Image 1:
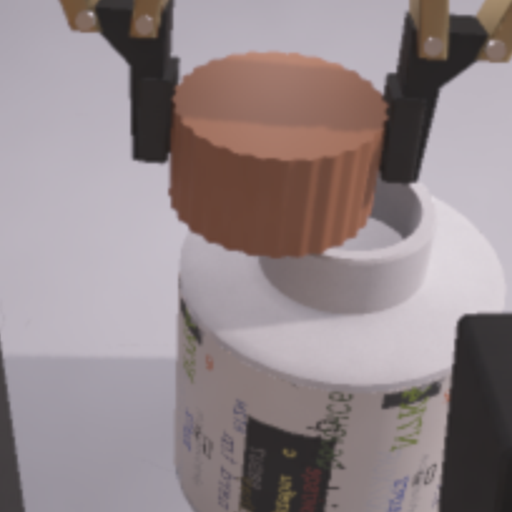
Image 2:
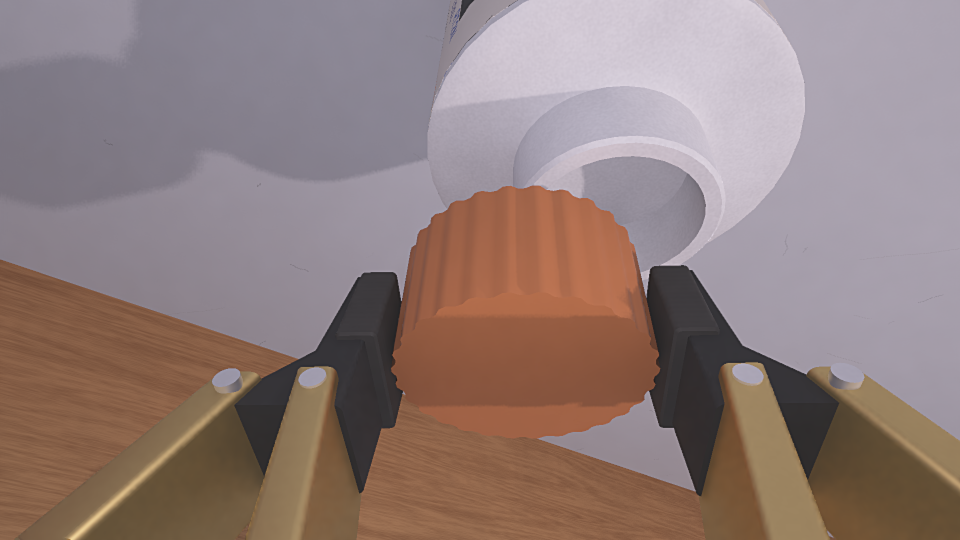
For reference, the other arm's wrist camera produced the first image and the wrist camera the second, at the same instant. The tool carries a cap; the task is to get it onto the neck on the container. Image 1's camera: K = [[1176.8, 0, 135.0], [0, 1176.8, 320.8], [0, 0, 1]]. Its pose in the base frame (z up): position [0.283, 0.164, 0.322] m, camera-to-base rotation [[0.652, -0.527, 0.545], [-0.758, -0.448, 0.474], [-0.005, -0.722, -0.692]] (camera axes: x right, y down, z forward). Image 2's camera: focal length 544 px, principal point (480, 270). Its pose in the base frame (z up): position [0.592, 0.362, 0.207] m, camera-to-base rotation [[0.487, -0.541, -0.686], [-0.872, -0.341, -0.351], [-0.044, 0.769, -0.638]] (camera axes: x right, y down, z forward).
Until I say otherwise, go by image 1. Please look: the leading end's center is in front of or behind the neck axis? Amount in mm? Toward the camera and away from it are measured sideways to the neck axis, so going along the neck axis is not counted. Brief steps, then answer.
Image 1: leading end at (269, 197), neck at (349, 204)
Image 2: leading end at (521, 274), neck at (616, 224)
Let g be the gap along the axis, d the offset away from image 1's camera, and s the offset to the right in image 1
s ≈ -22.5 mm
In image 1 it looks -0.8 mm out along the axis: 0.79 g + 0.61 d + 0.03 s = -0.8
In image 2 it looks 8.4 mm out along the axis: 0.72 g - 0.66 d + 0.19 s = 8.4
Solving: g = 8.0 mm, d = -10.5 mm
Final answer: 10.5 mm in front
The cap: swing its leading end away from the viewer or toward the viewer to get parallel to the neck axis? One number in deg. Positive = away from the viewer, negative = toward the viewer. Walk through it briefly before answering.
If it were straight, the cap would be seen about 52° from end-on
It's seen about 56° from end-on
Its tail end leans 56 - 52 = 4° away from the viewer, so its leading end points toward the viewer
Final answer: 4
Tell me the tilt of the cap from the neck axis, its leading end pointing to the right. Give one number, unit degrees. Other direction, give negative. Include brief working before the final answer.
Leading end at (269, 197)
20 mm back along its center line: (276, 134)
If it were straight, that would be at (275, 137)
The difference has a component of 0.8 px to the right
At about 3.78 px/mm, that's 0.8 / 3.78 = 0.2 mm
Its tail end leans asin(0.2 / 20) = 1° that way, so its leading end points to the left
Final answer: -1
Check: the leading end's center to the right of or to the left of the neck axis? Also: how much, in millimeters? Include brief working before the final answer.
Leading end at (269, 197), neck at (349, 204)
Gap along the axis ≈ 7.8 mm
Pushed straight on, it lands at (267, 219)
Its miss has a component of 80.1 px to the left
Scale that way ≈ 3.55 px/mm
Offset = 80.1 / 3.55 = 22.6 mm
Final answer: 22.6 mm left
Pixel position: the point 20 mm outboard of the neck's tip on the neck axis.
(358, 146)
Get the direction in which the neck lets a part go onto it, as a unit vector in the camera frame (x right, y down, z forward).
[0.01, 0.72, 0.69]
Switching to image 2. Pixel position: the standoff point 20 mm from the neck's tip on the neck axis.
(626, 289)
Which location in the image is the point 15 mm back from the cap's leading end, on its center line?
(522, 322)
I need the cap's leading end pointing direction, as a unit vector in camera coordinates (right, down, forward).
[0.04, -0.73, 0.68]
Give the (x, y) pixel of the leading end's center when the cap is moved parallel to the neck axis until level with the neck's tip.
(521, 251)
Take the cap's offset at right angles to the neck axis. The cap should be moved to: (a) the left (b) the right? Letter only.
b
